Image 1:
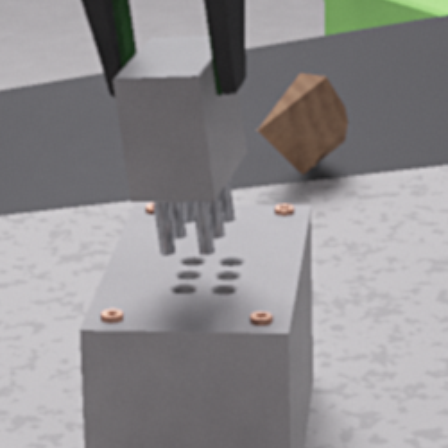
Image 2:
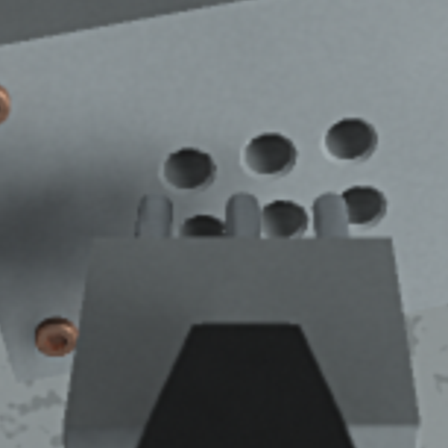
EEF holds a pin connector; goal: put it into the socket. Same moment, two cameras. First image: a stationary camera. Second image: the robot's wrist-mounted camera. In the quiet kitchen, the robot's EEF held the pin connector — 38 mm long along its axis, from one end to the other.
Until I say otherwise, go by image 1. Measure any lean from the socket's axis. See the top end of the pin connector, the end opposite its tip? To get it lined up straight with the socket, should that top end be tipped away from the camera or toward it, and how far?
Away from the camera, 3.2 degrees.
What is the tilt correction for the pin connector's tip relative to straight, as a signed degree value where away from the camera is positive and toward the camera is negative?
-3.2°
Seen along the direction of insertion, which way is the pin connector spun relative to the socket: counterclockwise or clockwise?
It's spun clockwise.
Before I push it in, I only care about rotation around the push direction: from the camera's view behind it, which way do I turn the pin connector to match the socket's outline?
Counterclockwise
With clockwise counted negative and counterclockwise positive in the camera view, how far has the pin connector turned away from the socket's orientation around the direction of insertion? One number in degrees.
-9.5°
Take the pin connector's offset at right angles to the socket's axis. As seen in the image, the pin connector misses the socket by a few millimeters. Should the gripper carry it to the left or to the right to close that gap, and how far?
To the right, 1.8 mm
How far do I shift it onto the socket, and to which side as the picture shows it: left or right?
1.8 mm to the right
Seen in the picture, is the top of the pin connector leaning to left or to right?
left
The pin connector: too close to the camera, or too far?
Too close
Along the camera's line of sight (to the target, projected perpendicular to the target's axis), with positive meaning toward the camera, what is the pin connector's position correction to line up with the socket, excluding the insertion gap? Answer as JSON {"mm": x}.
{"mm": -3.6}
